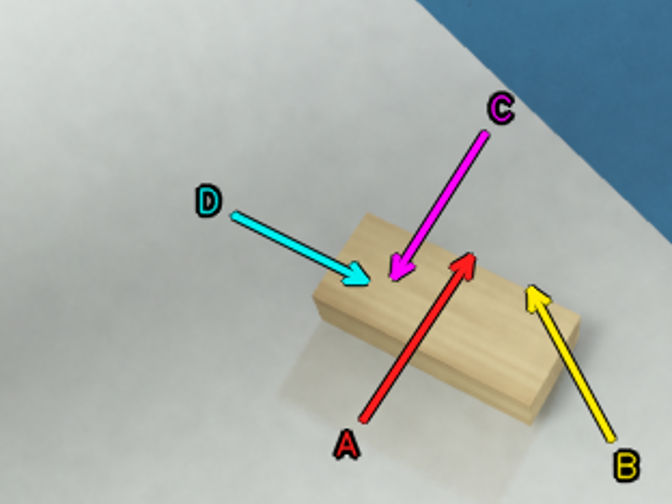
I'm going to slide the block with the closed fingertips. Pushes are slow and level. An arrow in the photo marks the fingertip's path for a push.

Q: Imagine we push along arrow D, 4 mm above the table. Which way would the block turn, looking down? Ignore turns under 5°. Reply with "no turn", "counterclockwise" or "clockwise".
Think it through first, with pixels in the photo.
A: The push goes from (234, 215) to (365, 280).
In the photo, it goes mostly right.
The center of mass is at (447, 317). Projected to the push's height, it's at (448, 321).
The push's line passes through the center of mass.
Pushing right, through the center of mass, slides it with almost no turn.
Answer: no turn
